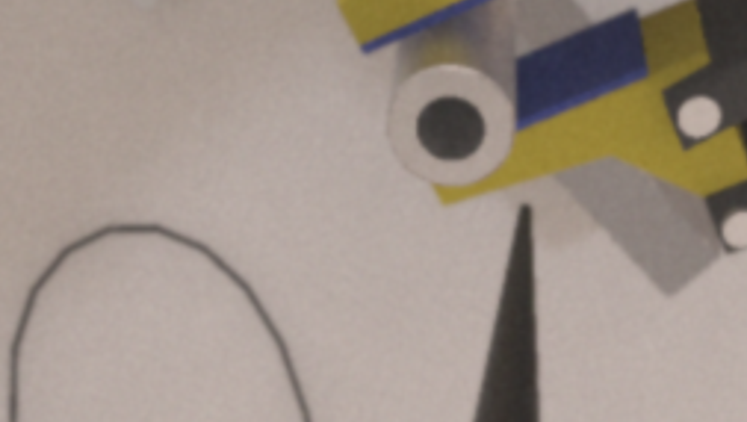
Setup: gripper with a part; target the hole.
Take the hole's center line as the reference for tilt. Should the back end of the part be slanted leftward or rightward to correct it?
It should be slanted rightward.
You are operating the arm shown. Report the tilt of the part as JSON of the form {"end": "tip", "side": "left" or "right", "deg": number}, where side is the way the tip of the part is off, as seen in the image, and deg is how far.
{"end": "tip", "side": "right", "deg": 3}
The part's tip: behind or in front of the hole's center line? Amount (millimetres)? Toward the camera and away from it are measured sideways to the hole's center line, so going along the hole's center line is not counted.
Behind, 0.4 mm
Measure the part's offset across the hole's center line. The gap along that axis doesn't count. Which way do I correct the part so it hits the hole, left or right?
left
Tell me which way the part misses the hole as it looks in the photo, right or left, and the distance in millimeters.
Right, 7.8 millimeters
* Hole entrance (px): [450, 129]
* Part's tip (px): [525, 209]
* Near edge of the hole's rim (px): [451, 95]
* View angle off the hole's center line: 26°
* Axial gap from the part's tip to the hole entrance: 15.7 mm
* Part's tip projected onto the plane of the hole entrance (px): [524, 135]
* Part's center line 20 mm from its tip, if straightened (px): [526, 321]
